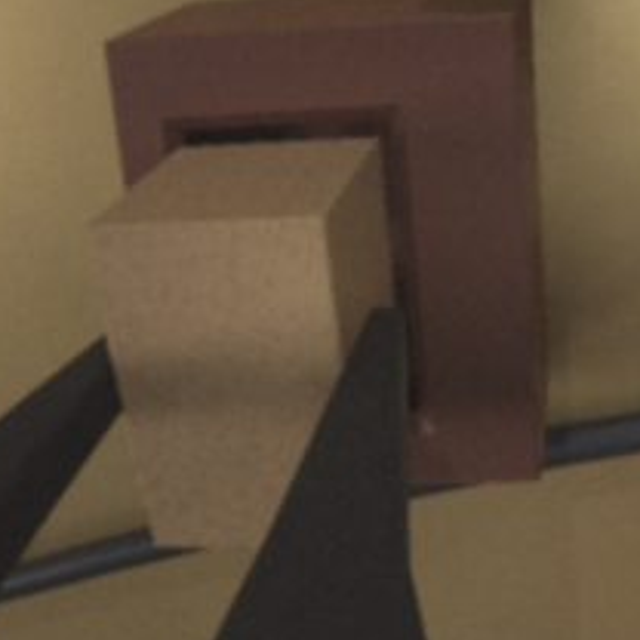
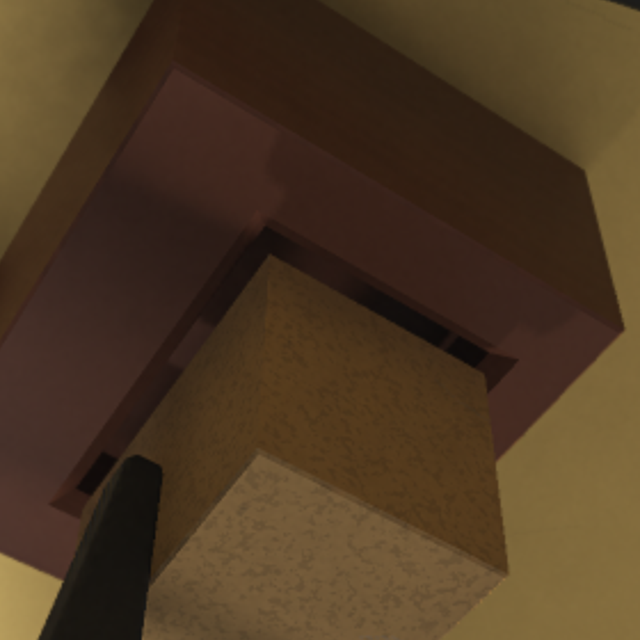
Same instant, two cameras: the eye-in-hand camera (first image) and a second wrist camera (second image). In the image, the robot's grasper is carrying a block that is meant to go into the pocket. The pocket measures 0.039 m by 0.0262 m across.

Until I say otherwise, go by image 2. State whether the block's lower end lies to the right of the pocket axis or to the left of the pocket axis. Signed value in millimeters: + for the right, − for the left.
0.3
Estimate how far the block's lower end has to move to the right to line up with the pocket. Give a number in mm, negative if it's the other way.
-0.3
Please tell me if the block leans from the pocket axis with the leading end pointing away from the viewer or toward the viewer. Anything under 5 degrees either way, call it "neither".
neither
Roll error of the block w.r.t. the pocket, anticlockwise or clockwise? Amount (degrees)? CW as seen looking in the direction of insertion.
0 degrees
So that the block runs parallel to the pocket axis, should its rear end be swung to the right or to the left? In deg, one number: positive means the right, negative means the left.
0
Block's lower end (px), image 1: (295, 289)
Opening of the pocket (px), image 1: (298, 280)
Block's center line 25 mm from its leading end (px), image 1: (238, 382)
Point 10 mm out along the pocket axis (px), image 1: (278, 313)
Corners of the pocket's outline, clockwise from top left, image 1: (177, 133), (387, 122), (416, 418), (224, 419)
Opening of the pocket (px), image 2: (272, 435)
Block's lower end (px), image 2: (275, 442)
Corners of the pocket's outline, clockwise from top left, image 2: (264, 236), (490, 364), (279, 597), (72, 500)
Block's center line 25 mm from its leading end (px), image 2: (266, 619)
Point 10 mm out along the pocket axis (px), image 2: (269, 500)
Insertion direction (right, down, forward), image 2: [0.03, -0.67, 0.74]
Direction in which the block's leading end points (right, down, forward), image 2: [0.03, -0.67, 0.74]
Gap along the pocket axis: 1.6 mm
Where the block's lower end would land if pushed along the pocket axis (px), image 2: (275, 432)
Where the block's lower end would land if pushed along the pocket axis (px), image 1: (298, 284)
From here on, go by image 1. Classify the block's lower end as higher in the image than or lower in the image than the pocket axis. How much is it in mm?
Lower, 0.5 mm
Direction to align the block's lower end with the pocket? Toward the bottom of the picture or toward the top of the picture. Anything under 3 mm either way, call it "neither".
neither
